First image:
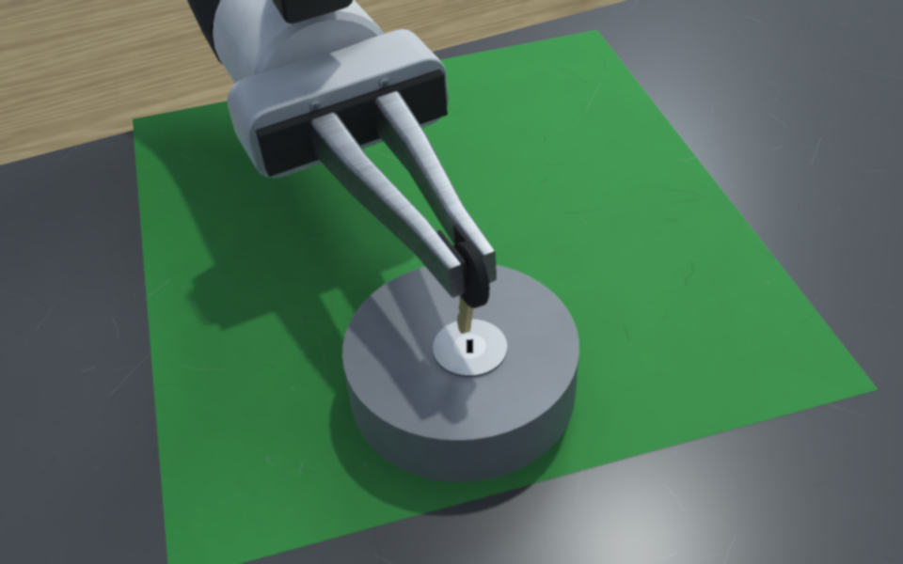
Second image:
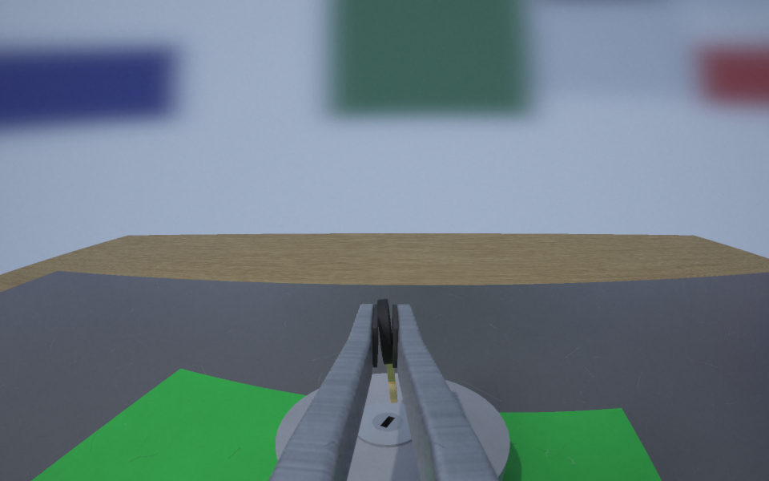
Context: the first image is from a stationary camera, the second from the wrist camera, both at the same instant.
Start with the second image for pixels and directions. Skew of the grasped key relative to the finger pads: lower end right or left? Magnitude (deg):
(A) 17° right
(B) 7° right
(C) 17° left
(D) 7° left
B
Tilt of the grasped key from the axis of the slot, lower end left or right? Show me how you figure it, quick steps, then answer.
Lower end at (394, 401)
30 mm back along its center line: (386, 337)
If it were straight, that would be at (394, 338)
The difference has a component of 7.5 px left
At about 2.57 px/mm, that's 7.5 / 2.57 = 2.9 mm
Its rear end leans asin(2.9 / 30) = 6° that way, so its lower end points right
So: right
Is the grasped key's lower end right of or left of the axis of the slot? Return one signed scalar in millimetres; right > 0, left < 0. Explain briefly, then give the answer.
Lower end at (394, 401), slot at (387, 421)
Gap along the axis ≈ 11.2 mm
Pushed straight in, it lands at (394, 421)
Its miss has a component of 6.8 px right
Scale that way ≈ 2.31 px/mm
Offset = 6.8 / 2.31 = 2.9 mm
So: 2.9
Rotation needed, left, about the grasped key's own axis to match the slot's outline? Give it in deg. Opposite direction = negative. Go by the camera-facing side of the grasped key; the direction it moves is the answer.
28
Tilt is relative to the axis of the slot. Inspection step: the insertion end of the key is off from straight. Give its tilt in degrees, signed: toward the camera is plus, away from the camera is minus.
3°
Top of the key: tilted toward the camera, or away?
Away
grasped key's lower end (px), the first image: (462, 331)
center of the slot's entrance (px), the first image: (469, 346)
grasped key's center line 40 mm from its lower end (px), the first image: (471, 260)
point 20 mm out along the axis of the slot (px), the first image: (468, 313)
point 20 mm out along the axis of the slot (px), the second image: (387, 384)
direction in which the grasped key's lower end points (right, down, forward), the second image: [0.11, 0.99, 0.13]
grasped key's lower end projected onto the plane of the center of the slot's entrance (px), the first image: (463, 349)
